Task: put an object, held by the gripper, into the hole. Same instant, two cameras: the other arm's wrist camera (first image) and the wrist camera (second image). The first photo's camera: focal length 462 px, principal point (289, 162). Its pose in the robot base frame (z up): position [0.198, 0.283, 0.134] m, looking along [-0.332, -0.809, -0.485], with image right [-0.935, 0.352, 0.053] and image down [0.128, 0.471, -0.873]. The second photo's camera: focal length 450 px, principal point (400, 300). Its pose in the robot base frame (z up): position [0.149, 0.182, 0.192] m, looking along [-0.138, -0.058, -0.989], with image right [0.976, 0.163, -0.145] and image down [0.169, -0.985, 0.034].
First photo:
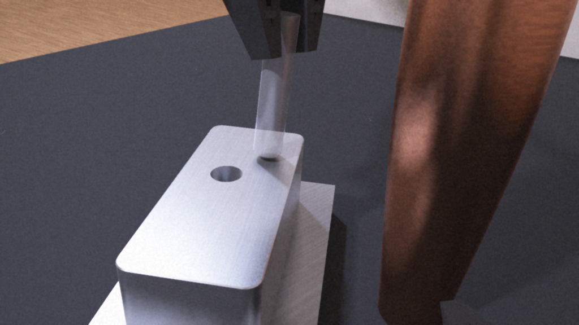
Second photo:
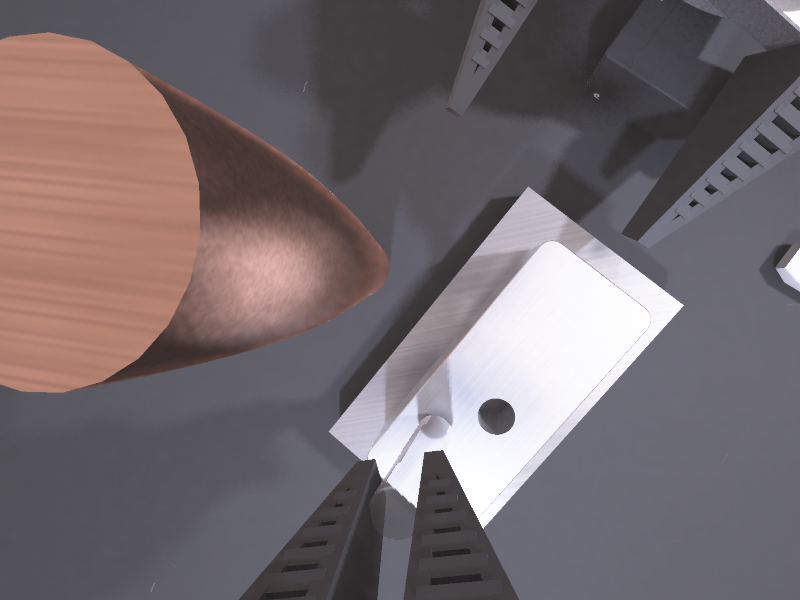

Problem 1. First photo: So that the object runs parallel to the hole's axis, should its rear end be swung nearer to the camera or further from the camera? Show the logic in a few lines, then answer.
If it were straight, the object would be seen about 62° from end-on
It's seen about 65° from end-on
Its rear end leans 65 - 62 = 3° further from the camera, so its tip points nearer to the camera
=> Nearer
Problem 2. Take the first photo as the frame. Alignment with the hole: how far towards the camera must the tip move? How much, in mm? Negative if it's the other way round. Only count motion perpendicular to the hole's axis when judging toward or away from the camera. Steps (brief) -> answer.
The first photo: tip at (267, 152), hole at (226, 173)
The second photo: tip at (435, 431), hole at (496, 416)
Let g be the gap along the axis, d the offset away from the first photo's camera, and s the offset to the right in the first photo
s ≈ 15.0 mm
In the first photo it looks 8.0 mm out along the axis: 0.86 g + 0.51 d - 0.03 s = 8.0
In the second photo it looks -19.6 mm across the axis (right is positive): -0.63 d - 0.78 s = -19.6
Solving: g = 2.4 mm, d = 12.5 mm
=> 12.5
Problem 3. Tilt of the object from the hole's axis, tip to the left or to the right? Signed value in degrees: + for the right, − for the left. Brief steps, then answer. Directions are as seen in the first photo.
Tip at (267, 152)
50 mm back along its center line: (283, 18)
If it were straight, that would be at (271, 19)
The difference has a component of 12.1 px to the right
At about 2.99 px/mm, that's 12.1 / 2.99 = 4.0 mm
Its rear end leans asin(4.0 / 50) = 5° that way, so its tip points to the left
=> -5
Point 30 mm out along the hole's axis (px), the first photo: (225, 94)
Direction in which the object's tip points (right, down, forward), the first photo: [-0.13, 0.89, 0.44]
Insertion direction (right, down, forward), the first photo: [-0.05, 0.87, 0.49]
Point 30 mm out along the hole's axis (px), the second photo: (504, 451)
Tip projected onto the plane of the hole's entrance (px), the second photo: (435, 429)
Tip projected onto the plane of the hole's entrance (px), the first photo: (267, 157)
